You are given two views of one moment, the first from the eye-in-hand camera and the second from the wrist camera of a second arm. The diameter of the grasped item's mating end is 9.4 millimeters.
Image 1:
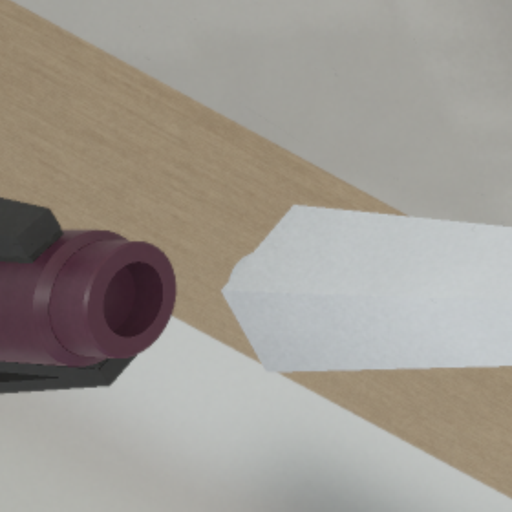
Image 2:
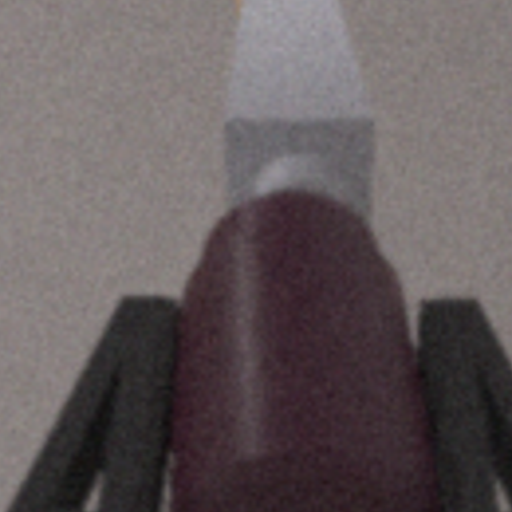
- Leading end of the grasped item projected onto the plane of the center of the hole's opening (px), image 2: [307, 308]
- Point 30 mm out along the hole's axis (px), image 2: [282, 110]
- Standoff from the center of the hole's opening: 0.0159 m
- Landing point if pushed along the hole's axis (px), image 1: [162, 282]
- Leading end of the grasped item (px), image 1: [249, 285]
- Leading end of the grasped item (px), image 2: [301, 217]
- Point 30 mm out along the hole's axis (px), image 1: [308, 307]
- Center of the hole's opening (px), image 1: [134, 299]
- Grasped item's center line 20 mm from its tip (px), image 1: [368, 290]

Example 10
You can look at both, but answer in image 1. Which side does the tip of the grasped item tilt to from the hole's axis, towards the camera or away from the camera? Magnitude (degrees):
0.0°

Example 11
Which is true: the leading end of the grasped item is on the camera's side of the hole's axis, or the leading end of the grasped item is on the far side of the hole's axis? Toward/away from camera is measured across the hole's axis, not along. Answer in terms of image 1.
Far side

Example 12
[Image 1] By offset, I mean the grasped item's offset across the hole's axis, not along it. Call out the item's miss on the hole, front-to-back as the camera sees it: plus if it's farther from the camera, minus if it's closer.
+4.8 mm
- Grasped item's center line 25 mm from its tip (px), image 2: [293, 104]

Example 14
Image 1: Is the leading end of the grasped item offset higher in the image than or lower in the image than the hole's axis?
Higher

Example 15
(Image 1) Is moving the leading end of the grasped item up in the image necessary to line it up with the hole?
No
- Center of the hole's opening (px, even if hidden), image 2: [290, 264]
